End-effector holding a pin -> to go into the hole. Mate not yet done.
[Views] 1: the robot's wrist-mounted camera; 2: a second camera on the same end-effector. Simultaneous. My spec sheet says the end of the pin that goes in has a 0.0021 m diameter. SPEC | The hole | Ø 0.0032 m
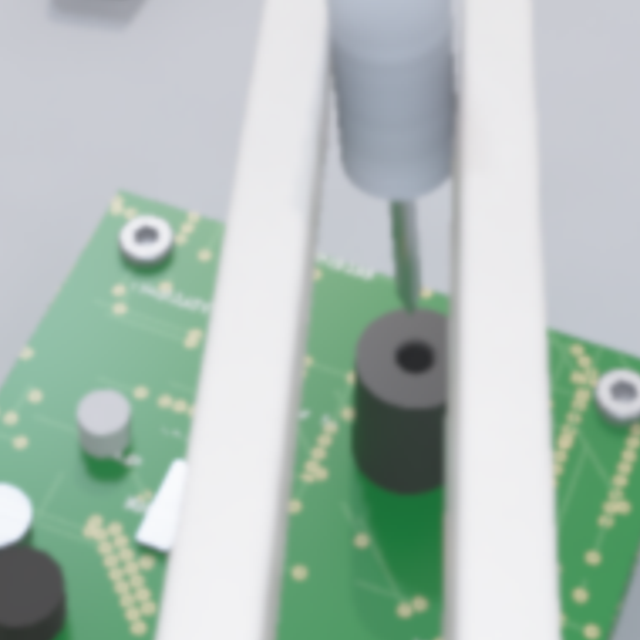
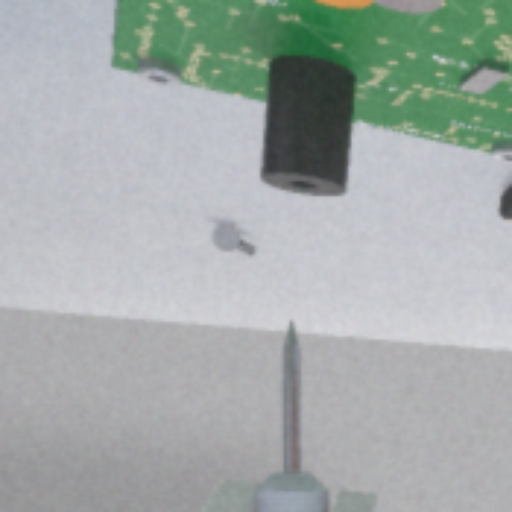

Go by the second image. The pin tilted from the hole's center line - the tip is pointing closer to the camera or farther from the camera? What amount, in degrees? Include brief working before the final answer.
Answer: If it were straight, the pin would be seen about 85° from end-on
It's seen about 83° from end-on
Its rear end leans 85 - 83 = 2° closer to the camera, so its tip points farther from the camera
Answer: farther, 2°

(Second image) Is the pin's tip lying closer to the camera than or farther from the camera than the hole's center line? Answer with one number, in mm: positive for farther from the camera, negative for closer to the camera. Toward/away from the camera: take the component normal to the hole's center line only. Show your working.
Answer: The second image: tip at (291, 321), hole at (303, 185)
The first image: tip at (410, 313), hole at (415, 356)
Let g be the gap along the axis, d the offset away from the second image's camera, and s the offset to the right in the second image
s ≈ -0.1 mm
In the second image it looks 15.1 mm out along the axis: 0.98 g + 0.21 d = 15.1
In the first image it looks 3.3 mm out along the axis: 0.58 g + 0.81 d + 0.08 s = 3.3
Solving: g = 17.2 mm, d = -8.2 mm
Answer: -8.2

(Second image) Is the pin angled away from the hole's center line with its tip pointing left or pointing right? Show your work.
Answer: Tip at (291, 321)
20 mm back along its center line: (292, 492)
If it were straight, that would be at (277, 491)
The difference has a component of 14.5 px right
At about 8.59 px/mm, that's 14.5 / 8.59 = 1.7 mm
Its rear end leans asin(1.7 / 20) = 5° that way, so its tip points left
Answer: left
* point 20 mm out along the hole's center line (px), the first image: (426, 210)
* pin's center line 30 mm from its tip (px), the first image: (392, 60)
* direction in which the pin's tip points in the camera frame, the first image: [0.03, 0.73, 0.69]
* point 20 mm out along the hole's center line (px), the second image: (290, 349)
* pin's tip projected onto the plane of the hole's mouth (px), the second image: (304, 169)
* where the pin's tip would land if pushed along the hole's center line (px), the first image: (401, 438)

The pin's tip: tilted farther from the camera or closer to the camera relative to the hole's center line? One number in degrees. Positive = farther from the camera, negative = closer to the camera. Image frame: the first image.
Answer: 1
